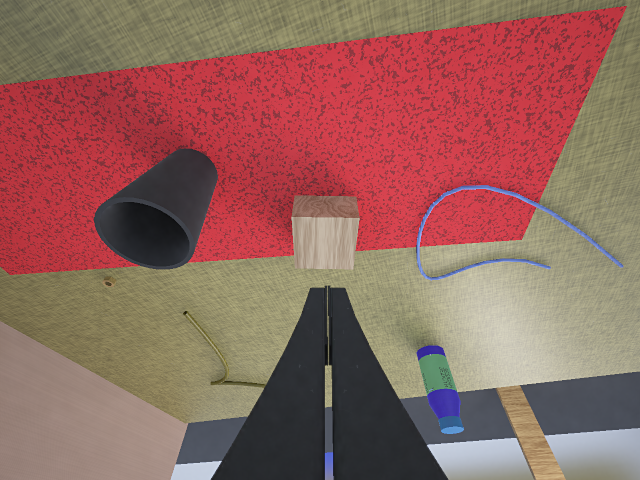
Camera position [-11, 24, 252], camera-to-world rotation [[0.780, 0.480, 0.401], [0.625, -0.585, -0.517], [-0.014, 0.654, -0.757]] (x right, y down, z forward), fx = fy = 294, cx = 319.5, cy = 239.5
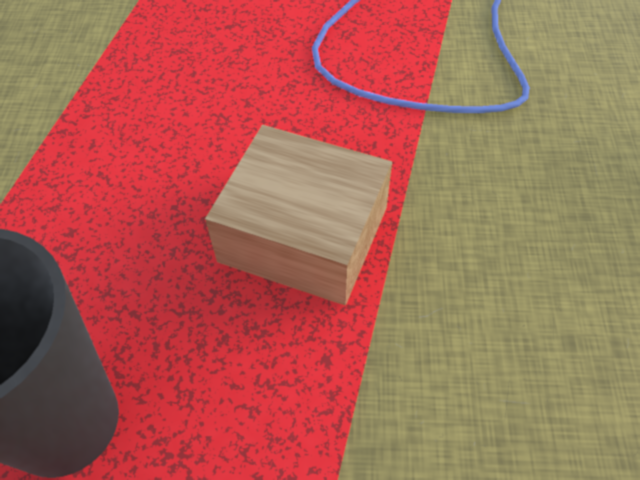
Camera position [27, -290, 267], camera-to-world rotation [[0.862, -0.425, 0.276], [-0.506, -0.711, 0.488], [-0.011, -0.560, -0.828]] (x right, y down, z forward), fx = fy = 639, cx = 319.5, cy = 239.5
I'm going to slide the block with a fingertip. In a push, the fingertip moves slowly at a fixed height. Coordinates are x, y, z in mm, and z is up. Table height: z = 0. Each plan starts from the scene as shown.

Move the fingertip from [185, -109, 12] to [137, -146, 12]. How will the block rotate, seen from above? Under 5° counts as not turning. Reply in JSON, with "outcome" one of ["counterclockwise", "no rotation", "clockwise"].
{"outcome": "clockwise"}

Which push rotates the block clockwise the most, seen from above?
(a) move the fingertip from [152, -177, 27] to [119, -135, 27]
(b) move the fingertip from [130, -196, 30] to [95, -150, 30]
(b)
